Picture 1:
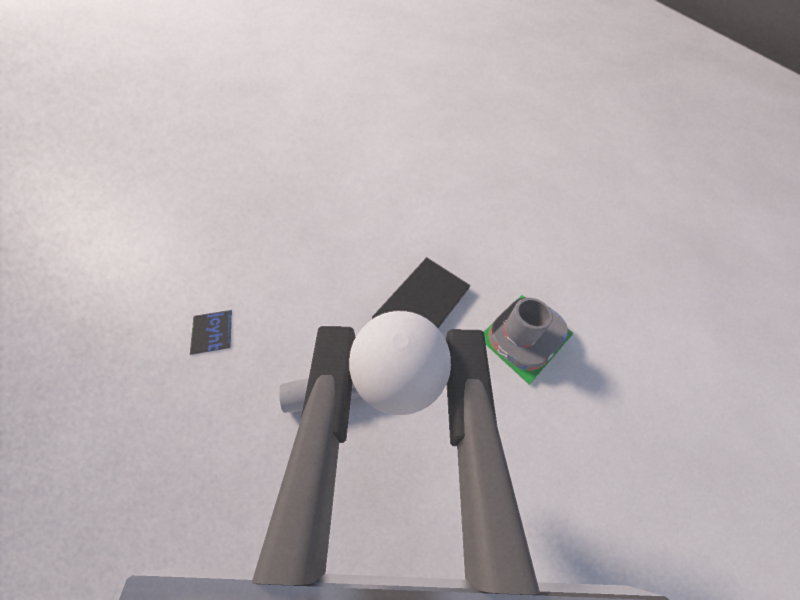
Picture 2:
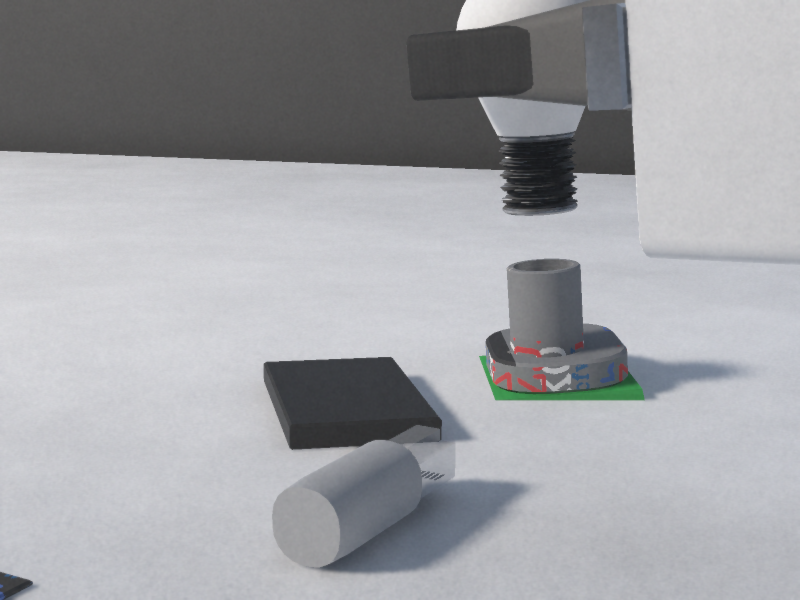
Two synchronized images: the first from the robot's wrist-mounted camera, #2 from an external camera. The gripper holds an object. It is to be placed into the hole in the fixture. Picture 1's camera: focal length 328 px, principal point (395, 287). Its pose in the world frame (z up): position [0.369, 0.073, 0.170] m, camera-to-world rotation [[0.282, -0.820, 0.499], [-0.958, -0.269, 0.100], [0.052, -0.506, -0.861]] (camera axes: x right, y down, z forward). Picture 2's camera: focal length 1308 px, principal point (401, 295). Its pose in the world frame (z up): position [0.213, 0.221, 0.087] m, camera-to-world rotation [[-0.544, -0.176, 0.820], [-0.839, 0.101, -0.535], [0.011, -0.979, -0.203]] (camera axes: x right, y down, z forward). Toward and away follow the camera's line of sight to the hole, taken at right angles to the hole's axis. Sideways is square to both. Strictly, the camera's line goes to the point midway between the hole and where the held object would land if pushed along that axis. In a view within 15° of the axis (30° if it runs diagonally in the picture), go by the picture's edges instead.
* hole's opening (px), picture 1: (533, 312)
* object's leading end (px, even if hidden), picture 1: (399, 394)
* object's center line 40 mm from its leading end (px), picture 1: (400, 346)
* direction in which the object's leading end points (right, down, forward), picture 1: [0.00, 0.56, 0.83]
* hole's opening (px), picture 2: (543, 265)
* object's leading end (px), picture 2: (540, 210)
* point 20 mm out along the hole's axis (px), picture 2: (539, 183)
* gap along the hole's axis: 25.6 mm
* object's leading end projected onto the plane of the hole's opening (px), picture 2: (546, 347)
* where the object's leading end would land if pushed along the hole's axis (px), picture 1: (398, 412)
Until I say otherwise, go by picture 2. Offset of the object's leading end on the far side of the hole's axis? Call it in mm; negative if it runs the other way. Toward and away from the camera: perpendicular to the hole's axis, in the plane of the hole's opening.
-80.8
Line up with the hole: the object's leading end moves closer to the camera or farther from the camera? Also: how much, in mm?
farther, 80.8 mm
